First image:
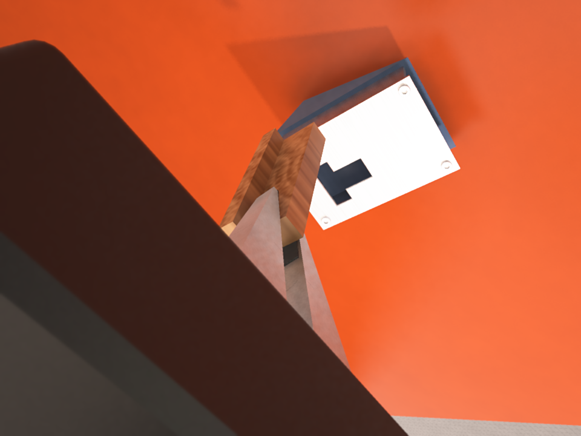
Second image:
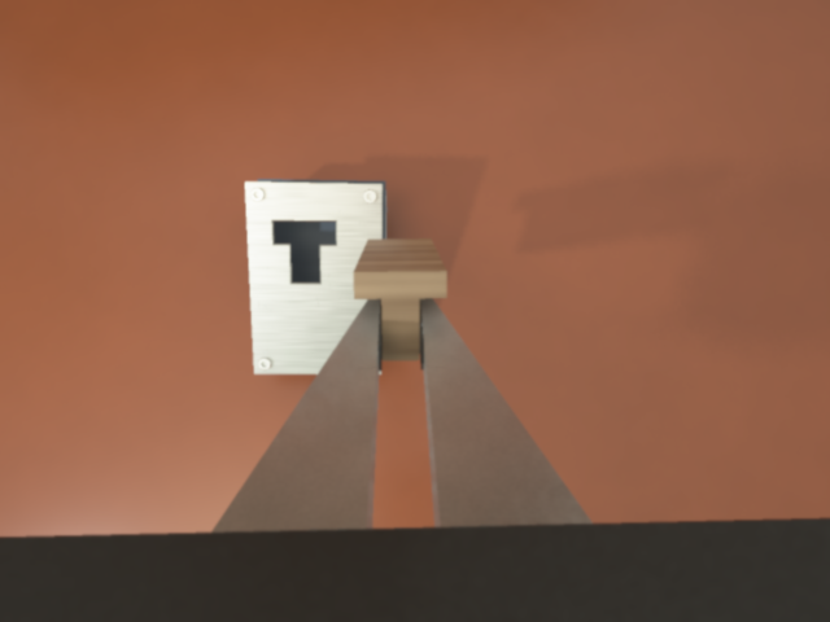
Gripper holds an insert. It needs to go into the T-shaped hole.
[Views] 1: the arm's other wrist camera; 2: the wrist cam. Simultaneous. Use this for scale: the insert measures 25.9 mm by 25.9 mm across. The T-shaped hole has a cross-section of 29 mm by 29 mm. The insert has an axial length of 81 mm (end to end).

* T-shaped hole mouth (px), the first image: (344, 178)
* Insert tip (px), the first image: (298, 143)
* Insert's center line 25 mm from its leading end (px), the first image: (290, 167)
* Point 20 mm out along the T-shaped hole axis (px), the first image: (342, 196)
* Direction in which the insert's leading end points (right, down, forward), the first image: [0.16, -0.56, 0.81]
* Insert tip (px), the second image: (400, 270)
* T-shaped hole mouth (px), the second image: (305, 252)
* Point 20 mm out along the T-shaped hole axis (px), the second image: (297, 258)
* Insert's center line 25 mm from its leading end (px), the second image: (400, 281)
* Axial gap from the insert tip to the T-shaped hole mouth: 33 mm
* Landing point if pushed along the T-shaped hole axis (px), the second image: (399, 258)
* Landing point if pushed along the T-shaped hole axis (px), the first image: (307, 116)
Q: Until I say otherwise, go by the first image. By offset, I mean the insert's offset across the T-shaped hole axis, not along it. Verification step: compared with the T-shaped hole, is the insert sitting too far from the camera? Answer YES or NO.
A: NO
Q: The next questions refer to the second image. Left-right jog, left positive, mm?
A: 44 mm
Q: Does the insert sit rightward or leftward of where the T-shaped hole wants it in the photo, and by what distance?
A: Rightward, 44 mm
